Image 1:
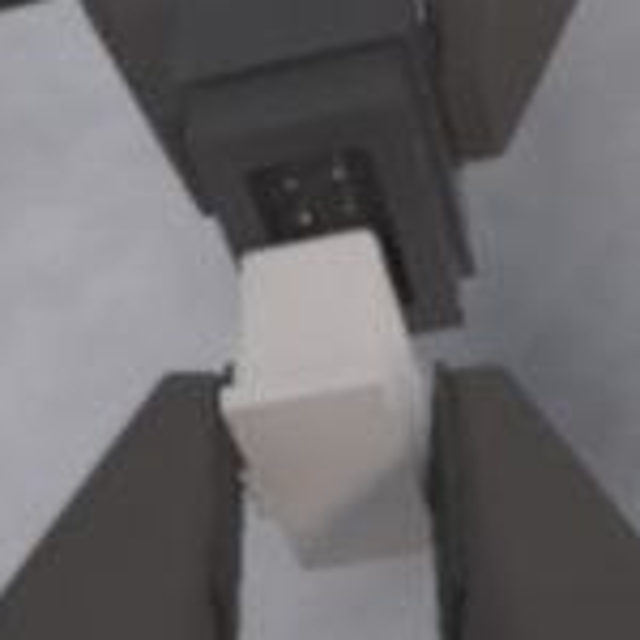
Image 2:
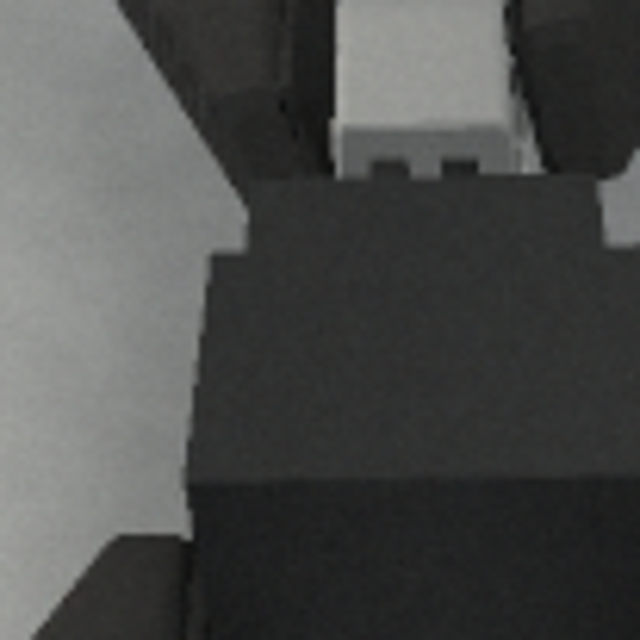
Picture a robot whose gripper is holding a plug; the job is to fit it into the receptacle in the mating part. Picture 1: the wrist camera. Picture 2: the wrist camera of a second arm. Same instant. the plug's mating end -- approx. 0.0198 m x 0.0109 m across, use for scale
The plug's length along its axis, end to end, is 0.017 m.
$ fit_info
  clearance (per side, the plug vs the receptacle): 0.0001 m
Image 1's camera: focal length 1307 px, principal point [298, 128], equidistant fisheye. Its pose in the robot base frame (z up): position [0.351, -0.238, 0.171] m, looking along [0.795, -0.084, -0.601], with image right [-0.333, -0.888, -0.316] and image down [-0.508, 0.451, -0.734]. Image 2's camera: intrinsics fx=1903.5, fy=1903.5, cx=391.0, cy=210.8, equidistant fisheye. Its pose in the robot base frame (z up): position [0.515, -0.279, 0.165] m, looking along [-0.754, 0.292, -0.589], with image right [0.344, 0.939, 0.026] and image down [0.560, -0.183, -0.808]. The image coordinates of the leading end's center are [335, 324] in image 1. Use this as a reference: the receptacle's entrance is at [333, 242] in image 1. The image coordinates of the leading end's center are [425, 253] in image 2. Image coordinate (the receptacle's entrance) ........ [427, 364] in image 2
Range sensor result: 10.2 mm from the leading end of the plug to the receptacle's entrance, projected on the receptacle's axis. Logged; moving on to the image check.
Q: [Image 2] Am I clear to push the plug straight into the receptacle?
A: Yes. It's lined up and straight, so push it straight in.
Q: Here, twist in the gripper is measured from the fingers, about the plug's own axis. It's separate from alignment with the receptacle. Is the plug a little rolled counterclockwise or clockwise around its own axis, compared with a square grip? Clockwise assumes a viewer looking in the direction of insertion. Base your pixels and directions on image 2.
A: Counterclockwise
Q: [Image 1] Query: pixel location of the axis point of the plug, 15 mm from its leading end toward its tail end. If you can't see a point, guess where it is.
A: [338, 466]
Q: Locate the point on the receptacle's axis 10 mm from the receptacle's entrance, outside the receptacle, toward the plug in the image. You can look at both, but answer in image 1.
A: [335, 322]
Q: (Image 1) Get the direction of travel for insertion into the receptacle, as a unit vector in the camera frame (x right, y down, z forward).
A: [0.01, -0.61, 0.80]
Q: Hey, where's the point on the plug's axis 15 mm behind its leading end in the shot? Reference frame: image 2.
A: [423, 115]
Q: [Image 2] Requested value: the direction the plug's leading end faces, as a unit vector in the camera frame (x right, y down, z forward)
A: [0.00, 0.62, -0.79]
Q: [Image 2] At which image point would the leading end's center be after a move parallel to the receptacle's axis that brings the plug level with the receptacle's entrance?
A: [427, 364]
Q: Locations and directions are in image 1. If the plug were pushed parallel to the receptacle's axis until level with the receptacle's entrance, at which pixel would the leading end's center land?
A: [333, 242]
